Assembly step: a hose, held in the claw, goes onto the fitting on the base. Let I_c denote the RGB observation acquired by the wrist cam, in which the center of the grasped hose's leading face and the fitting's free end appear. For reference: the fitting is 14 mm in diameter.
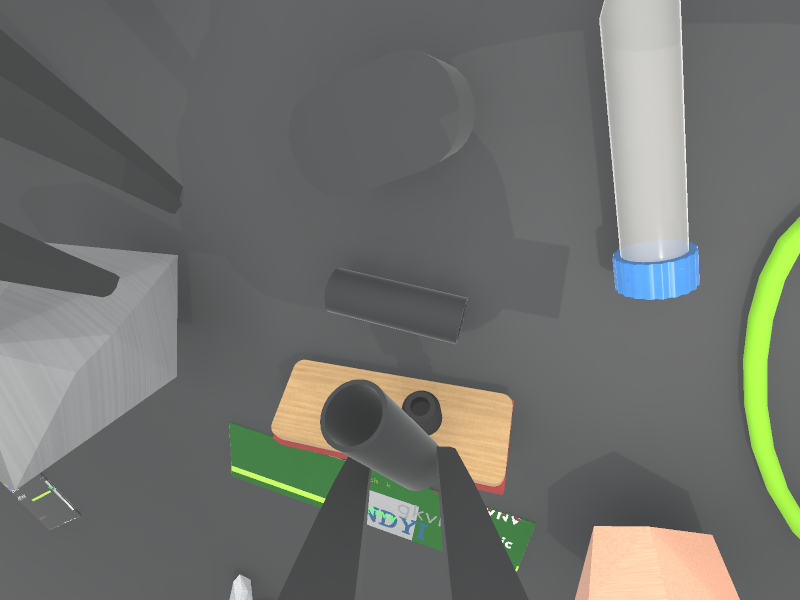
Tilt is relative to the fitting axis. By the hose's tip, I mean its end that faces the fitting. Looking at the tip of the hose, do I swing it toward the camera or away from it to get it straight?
Away
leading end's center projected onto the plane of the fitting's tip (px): [420, 466]
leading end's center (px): [417, 462]
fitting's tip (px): [420, 406]
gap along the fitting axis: 6.4 mm
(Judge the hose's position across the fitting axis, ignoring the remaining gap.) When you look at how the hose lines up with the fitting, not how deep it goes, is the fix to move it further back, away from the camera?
Yes
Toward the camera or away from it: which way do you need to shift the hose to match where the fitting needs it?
Away
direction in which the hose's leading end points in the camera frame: [0.33, 0.52, 0.79]
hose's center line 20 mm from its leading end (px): [396, 446]
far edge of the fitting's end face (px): [414, 392]
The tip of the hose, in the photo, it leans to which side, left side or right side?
right
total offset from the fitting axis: 20.4 mm
